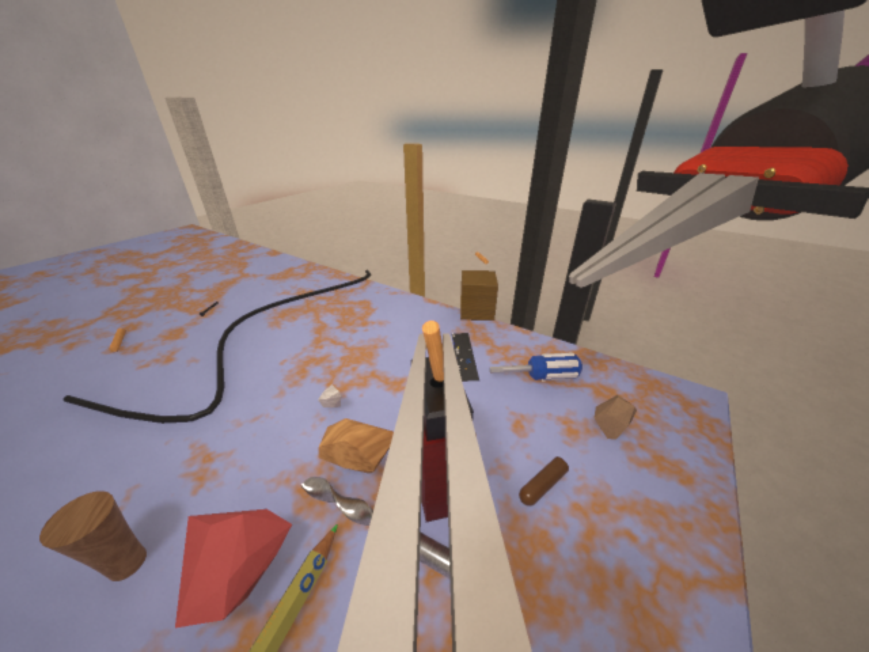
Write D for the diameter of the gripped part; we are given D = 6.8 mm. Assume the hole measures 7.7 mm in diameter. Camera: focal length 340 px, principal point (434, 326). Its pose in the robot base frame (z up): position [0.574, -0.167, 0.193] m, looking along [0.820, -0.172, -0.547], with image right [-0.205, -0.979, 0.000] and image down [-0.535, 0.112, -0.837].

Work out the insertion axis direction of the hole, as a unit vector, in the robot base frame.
[0.00, 0.00, -1.00]
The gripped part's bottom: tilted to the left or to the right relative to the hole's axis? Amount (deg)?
right, 7°
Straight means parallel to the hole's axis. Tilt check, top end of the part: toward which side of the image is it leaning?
Left
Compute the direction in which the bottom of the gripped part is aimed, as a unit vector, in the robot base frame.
[0.24, -0.18, -0.95]
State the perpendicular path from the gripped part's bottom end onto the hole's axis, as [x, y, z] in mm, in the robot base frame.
[0.6, 1.4, 0.0]
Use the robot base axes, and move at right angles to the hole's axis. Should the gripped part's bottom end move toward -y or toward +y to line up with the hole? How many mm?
+y, 1 mm
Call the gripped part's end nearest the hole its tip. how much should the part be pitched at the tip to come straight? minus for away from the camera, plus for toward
+16°
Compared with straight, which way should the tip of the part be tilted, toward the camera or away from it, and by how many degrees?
Toward the camera, 16°
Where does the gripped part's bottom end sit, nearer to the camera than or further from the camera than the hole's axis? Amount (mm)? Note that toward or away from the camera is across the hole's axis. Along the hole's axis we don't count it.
0 mm
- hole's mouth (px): (437, 382)
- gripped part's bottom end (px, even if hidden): (440, 375)
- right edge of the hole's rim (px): (445, 382)
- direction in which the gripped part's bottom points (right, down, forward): [0.13, 0.65, 0.75]
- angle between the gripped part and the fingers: 74°
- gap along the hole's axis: 4 mm
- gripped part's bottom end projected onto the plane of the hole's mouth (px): (440, 382)
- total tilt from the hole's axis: 17°
